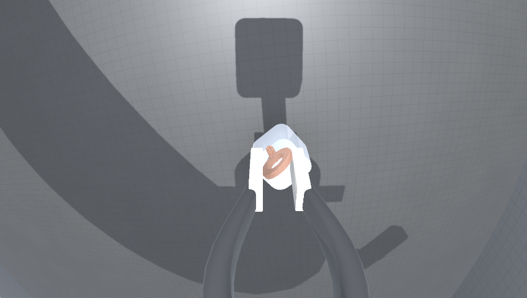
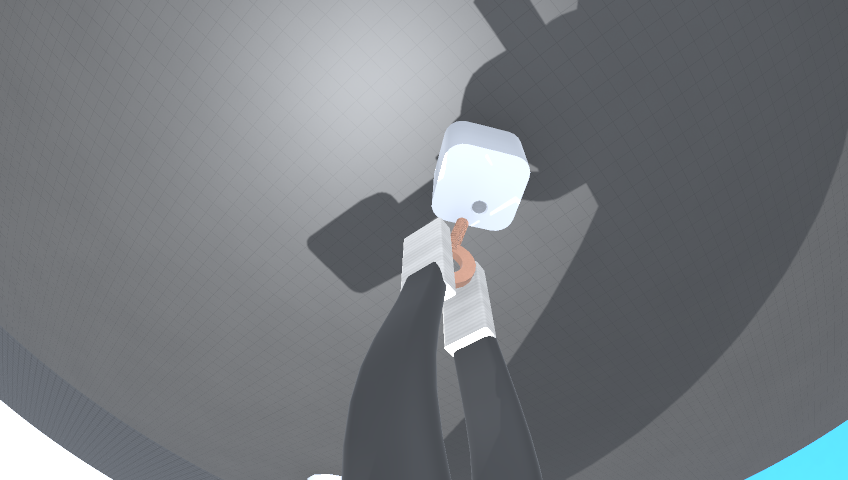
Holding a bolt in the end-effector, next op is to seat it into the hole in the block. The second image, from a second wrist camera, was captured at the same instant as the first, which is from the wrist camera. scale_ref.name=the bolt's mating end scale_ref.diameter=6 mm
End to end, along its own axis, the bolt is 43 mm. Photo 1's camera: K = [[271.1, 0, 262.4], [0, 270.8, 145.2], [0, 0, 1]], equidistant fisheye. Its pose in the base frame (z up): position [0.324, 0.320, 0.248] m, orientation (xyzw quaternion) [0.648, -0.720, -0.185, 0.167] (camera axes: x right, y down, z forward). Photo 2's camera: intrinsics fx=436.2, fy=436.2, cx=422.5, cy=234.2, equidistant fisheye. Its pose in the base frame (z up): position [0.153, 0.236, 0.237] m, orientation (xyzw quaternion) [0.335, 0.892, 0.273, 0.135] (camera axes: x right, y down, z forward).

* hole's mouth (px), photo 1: (272, 160)
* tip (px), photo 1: (269, 149)
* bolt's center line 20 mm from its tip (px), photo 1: (274, 157)
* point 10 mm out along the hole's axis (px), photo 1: (272, 167)
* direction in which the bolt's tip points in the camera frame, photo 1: [-0.13, -0.29, 0.95]
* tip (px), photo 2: (462, 222)
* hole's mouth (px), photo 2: (479, 208)
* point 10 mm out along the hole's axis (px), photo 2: (480, 220)
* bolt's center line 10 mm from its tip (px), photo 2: (457, 234)
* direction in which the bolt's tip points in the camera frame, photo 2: [0.30, -0.57, 0.77]
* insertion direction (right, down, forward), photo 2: [0.06, -0.58, 0.81]
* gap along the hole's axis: 0.8 mm
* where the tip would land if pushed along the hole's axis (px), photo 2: (462, 221)
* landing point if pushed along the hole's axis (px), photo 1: (269, 148)
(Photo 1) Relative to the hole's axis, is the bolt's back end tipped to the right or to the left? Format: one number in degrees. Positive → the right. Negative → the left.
8
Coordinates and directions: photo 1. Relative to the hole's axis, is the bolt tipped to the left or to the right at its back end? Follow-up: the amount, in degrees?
right, 8°
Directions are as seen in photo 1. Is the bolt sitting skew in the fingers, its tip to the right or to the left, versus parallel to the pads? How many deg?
left, 8°
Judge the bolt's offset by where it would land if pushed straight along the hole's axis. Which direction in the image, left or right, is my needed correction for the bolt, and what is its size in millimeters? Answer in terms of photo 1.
Right, 1.3 mm
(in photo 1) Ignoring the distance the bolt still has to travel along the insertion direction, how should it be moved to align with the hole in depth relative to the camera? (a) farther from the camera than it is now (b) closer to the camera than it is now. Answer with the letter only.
a
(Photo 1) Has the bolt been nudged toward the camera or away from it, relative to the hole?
Toward it
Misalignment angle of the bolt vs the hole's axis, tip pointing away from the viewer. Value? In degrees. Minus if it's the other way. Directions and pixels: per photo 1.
12
